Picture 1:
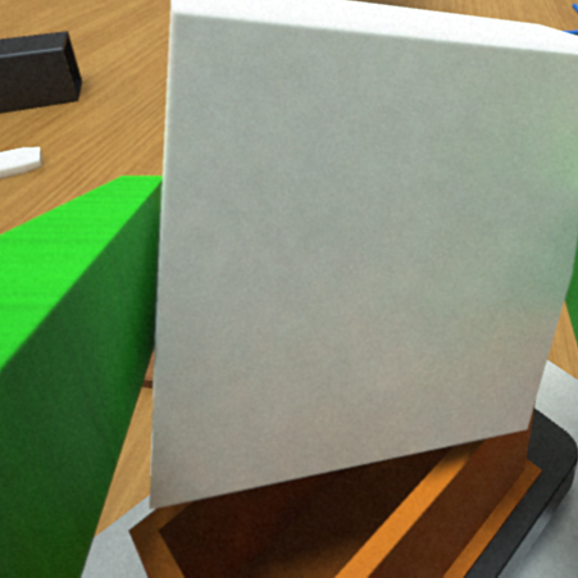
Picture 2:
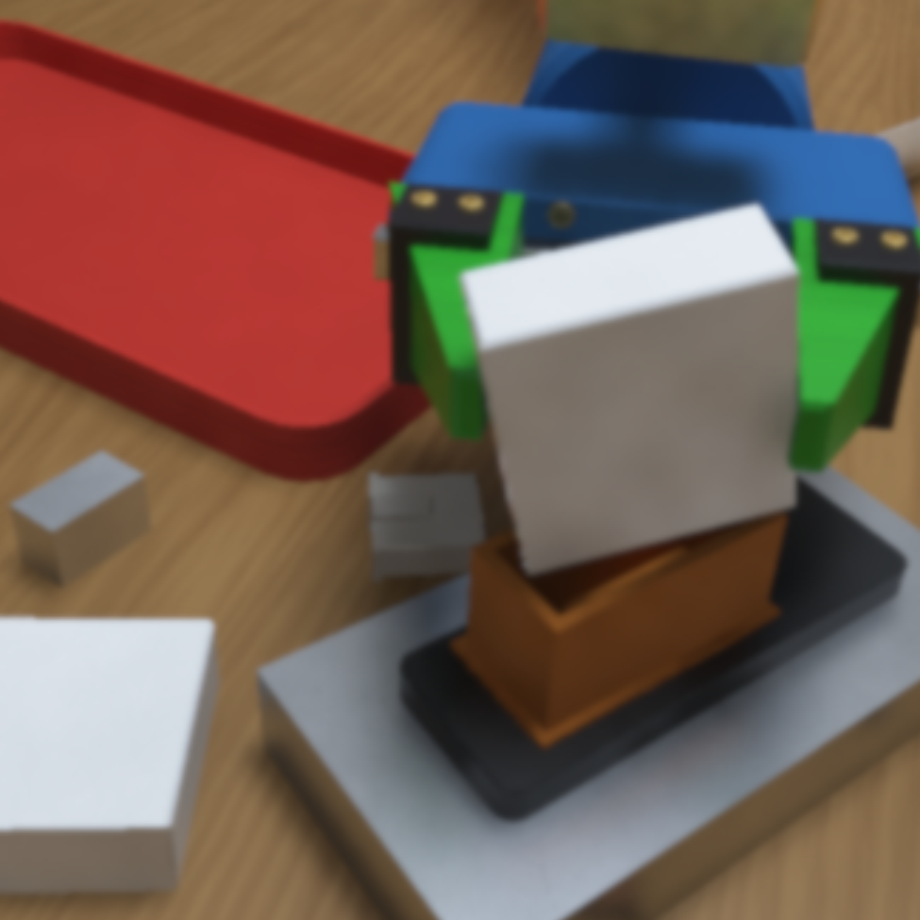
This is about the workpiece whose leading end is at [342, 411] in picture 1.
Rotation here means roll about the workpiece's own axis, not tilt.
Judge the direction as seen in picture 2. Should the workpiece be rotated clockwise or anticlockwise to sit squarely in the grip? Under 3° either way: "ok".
Clockwise

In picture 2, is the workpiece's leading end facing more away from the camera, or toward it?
Away

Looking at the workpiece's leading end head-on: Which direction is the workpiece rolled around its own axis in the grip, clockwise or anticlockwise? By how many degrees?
Clockwise, 19°
